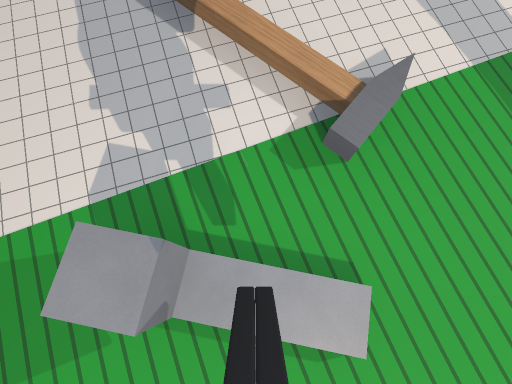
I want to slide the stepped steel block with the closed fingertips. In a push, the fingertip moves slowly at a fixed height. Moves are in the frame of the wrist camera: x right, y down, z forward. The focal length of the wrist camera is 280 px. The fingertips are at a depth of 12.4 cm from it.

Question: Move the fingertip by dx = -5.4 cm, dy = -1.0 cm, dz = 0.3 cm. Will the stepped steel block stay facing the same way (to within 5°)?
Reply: Yes.

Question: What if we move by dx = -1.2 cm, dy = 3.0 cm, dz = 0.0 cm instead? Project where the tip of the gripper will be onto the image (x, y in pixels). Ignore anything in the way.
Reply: (227, 373)

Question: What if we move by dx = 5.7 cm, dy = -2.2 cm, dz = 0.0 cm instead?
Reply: (383, 256)
